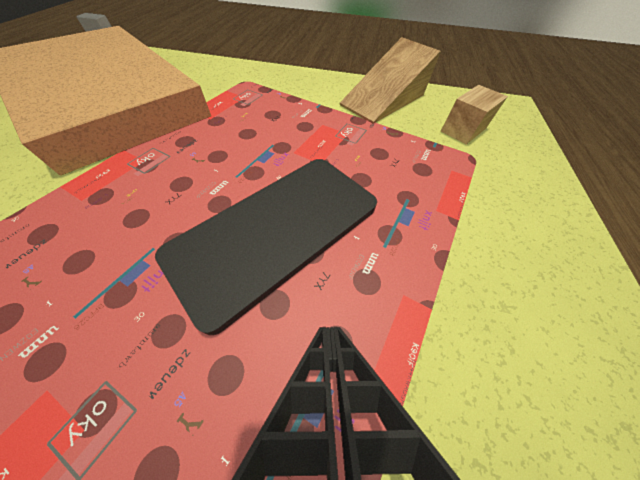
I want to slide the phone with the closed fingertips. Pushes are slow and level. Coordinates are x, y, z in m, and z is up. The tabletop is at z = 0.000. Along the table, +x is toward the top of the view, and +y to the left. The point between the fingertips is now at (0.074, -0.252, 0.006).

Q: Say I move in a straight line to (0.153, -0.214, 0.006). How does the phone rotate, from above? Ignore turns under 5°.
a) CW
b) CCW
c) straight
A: c

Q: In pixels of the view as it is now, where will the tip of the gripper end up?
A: (279, 225)

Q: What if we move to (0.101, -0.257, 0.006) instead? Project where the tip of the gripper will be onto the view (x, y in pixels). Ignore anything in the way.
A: (335, 290)

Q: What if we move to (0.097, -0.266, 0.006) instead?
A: (349, 296)

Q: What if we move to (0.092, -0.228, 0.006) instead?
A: (290, 302)
